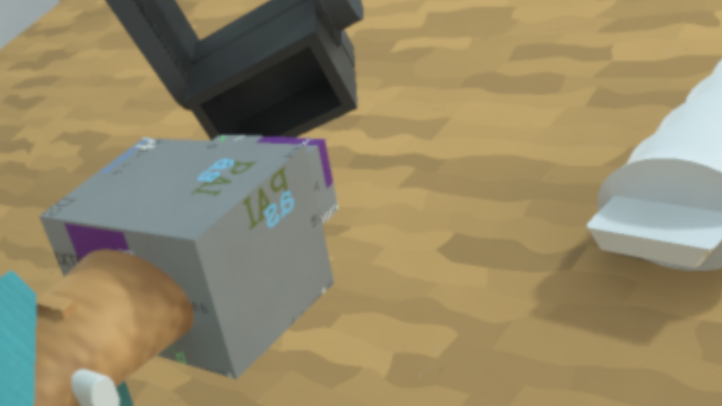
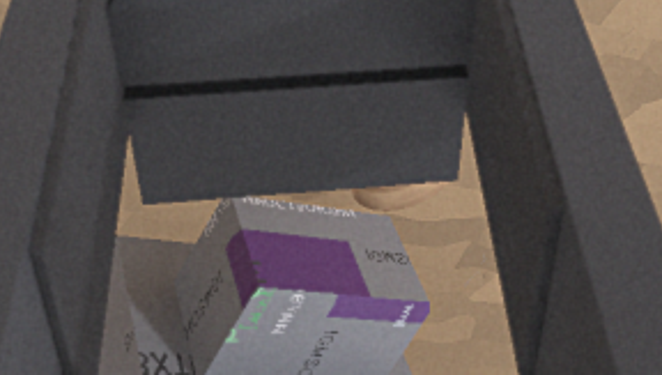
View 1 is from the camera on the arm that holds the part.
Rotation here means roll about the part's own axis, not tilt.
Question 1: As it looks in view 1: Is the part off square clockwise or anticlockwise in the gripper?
Clockwise
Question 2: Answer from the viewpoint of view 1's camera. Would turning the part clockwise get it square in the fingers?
No
